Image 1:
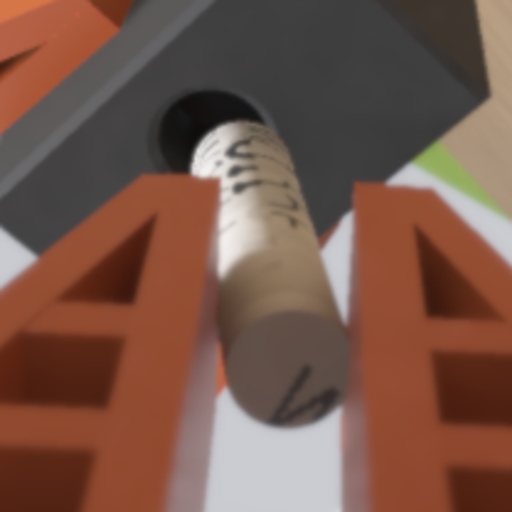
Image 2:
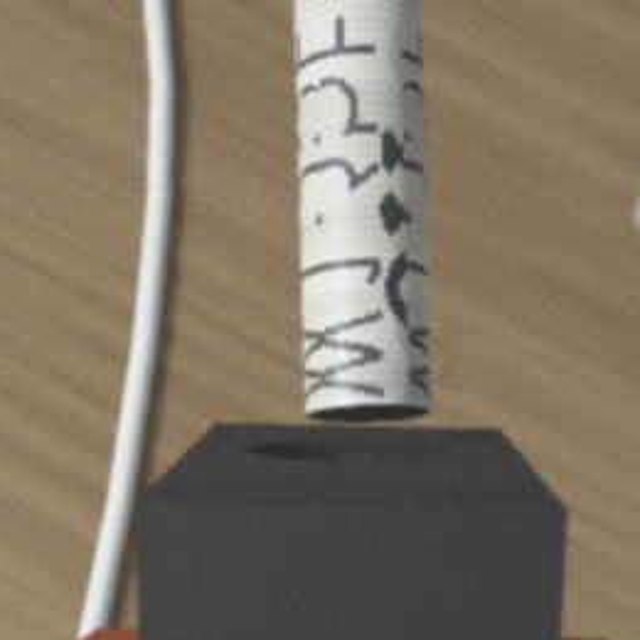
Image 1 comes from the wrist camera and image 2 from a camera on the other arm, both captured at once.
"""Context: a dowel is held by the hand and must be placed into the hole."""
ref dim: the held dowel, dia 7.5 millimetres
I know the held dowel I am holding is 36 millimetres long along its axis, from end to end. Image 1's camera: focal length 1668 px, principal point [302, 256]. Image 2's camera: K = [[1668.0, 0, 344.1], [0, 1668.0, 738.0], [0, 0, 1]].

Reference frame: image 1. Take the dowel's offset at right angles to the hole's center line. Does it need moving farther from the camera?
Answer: No.
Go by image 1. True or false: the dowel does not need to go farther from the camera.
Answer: True
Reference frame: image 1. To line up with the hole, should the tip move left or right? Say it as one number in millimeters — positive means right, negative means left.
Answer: -2
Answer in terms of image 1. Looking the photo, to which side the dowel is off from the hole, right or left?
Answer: Right
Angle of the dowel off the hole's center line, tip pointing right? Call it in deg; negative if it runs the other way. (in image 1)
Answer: -6
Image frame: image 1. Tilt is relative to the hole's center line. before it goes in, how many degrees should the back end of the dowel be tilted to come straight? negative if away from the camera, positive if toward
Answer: -12°
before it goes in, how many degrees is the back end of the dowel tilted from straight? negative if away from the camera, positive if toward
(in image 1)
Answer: +12°
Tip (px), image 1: [242, 168]
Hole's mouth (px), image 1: [212, 144]
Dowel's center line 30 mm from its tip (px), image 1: [280, 326]
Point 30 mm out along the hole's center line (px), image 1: [181, 377]
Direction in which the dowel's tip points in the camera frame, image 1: [-0.11, -0.37, 0.92]
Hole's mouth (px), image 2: [328, 450]
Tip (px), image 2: [368, 413]
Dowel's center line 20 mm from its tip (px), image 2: [360, 74]
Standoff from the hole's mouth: 2 mm
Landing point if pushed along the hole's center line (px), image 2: [367, 449]
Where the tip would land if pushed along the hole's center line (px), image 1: [243, 155]
